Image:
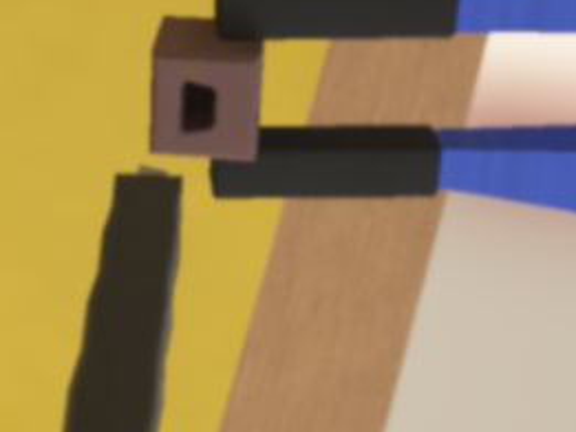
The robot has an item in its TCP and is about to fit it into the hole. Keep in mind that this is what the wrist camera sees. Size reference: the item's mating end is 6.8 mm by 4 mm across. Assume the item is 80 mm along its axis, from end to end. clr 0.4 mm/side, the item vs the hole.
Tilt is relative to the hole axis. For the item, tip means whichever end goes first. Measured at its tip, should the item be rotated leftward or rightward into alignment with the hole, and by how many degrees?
Rightward, 3°
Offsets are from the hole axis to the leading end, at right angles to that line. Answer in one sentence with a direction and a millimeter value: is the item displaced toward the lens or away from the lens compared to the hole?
It is displaced 2.4 mm away from the lens.
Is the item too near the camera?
No
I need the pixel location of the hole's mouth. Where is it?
[197, 107]
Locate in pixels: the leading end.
[152, 188]
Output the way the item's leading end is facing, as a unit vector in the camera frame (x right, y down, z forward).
[0.13, -0.48, 0.87]
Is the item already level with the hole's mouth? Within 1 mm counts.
No
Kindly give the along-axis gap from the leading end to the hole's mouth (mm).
23.9
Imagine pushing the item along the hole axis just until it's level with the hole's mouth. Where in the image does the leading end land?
[171, 117]
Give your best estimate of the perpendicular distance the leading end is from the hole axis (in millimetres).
4.0
